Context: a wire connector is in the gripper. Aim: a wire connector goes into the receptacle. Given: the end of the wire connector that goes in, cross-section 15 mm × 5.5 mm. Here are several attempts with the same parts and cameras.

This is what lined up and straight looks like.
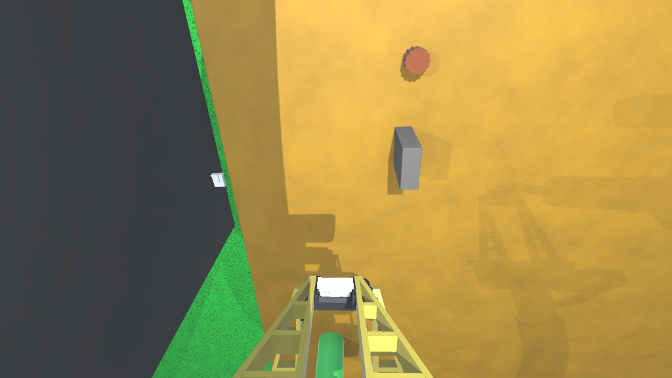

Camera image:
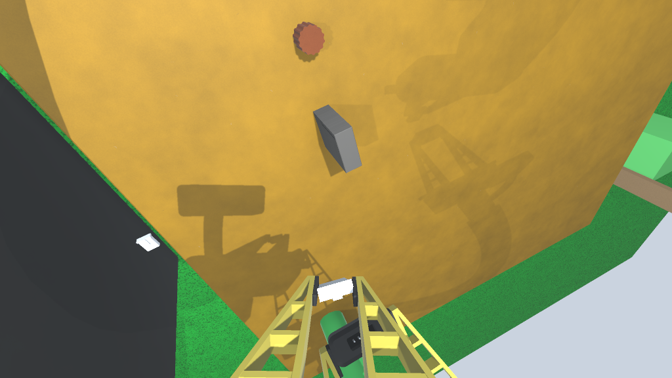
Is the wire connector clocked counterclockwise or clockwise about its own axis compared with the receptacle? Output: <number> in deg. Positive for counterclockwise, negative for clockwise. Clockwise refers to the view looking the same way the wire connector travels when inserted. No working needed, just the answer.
-12
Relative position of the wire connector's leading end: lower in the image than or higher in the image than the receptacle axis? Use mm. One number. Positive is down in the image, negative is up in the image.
-24.0
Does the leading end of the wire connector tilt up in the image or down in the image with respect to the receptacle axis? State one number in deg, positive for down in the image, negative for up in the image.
-8
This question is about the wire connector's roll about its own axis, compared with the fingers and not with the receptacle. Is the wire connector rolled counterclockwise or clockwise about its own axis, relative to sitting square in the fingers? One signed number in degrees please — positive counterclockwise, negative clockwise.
+16
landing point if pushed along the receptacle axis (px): [332, 286]

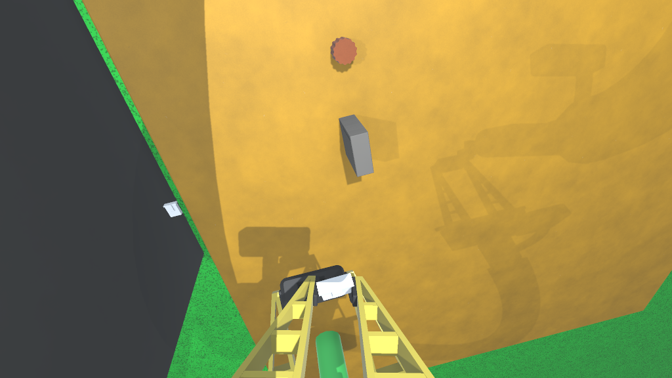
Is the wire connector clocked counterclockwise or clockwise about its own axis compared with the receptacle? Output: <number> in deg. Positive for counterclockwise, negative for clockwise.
+1
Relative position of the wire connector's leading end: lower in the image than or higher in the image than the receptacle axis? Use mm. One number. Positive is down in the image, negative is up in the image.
+3.6
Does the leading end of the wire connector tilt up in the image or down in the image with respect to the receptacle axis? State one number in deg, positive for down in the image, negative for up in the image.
+1
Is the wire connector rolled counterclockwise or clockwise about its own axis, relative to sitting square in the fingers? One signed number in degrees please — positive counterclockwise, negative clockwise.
+16
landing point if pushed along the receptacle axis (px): [336, 291]

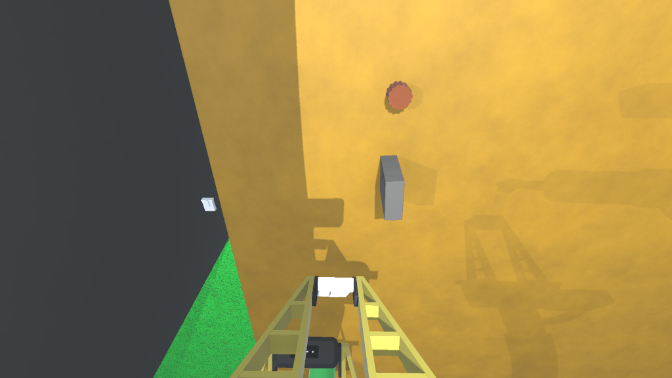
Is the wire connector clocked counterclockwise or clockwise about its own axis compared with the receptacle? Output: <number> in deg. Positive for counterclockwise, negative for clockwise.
0
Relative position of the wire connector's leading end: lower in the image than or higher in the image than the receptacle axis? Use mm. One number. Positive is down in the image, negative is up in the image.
-27.9
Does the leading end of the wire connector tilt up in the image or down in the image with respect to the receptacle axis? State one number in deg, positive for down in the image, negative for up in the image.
0
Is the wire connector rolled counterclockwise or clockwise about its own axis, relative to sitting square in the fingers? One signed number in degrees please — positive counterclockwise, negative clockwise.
0
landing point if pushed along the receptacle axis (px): [332, 297]

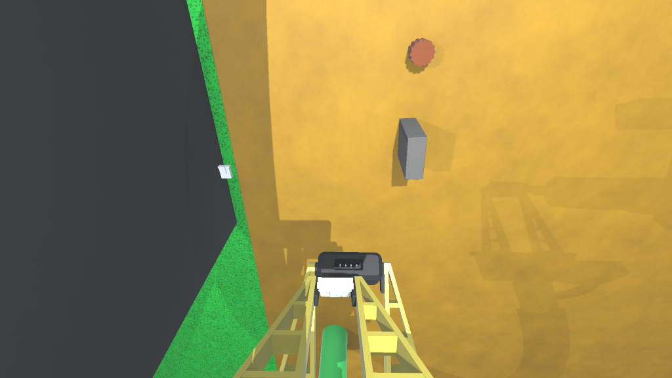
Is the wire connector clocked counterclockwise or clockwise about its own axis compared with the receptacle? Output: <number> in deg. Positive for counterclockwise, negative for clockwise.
0
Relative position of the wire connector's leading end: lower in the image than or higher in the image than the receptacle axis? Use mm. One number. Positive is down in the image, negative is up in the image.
+13.9
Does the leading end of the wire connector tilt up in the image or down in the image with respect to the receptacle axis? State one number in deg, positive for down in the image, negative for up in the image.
0
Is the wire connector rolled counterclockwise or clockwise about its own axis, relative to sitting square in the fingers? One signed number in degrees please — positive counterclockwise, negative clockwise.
0
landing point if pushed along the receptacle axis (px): [335, 291]

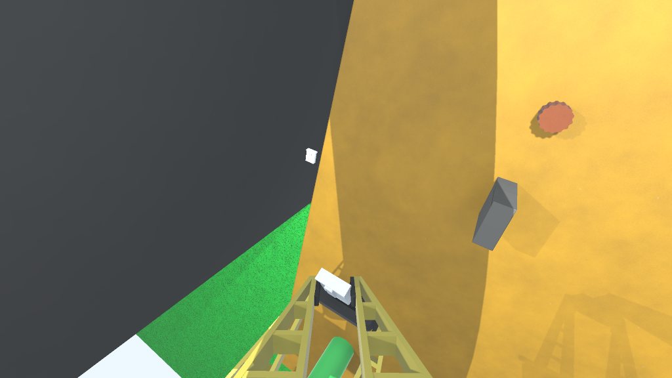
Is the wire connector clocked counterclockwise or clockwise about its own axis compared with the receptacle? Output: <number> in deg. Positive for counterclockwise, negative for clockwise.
-2
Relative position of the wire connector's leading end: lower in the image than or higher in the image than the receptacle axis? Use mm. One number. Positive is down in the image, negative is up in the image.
-2.3
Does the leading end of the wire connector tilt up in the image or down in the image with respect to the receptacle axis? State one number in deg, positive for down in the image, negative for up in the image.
+4
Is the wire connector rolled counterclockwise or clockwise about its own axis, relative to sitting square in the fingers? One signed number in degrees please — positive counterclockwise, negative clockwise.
-32
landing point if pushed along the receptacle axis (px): [339, 294]

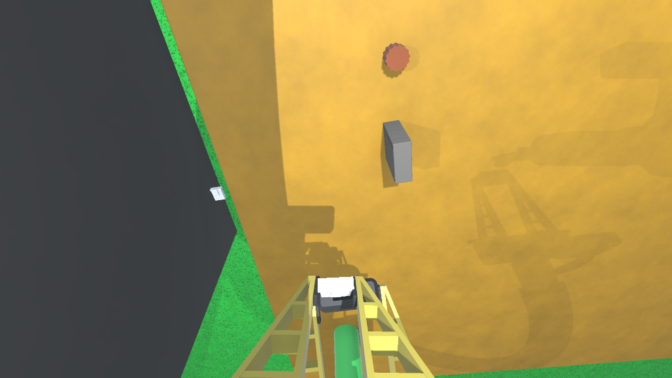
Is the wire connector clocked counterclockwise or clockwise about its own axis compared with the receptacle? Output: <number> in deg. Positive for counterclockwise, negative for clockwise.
-3
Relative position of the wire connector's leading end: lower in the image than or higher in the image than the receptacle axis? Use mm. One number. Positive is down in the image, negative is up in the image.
+0.4
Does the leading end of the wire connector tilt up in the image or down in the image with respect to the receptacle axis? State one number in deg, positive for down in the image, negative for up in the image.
+2
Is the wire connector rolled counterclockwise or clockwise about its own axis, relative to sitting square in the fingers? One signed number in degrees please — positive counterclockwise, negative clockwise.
+4
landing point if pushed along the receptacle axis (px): [336, 294]
